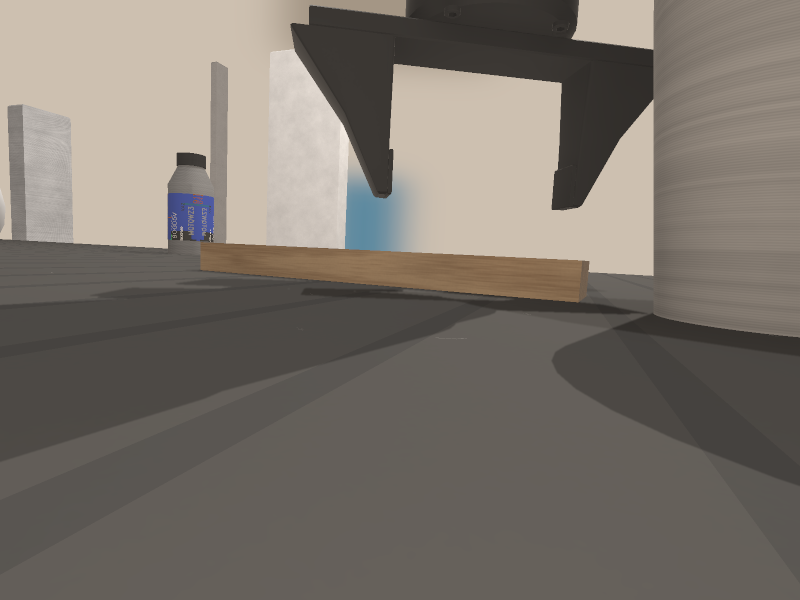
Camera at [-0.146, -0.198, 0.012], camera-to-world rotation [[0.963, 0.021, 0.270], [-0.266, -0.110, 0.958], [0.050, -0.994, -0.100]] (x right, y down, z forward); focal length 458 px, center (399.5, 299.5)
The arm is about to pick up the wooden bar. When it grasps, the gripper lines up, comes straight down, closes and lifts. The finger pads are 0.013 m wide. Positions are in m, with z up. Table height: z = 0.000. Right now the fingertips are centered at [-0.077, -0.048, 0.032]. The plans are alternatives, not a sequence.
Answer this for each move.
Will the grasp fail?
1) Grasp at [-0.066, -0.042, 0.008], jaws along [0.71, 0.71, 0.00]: No
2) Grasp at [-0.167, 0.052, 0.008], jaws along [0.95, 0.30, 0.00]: Yes
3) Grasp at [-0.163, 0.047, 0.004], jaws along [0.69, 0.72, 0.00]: No
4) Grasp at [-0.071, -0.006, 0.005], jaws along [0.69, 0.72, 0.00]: Yes
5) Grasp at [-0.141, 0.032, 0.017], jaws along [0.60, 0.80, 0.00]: Yes
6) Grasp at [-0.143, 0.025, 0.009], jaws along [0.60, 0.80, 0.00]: No
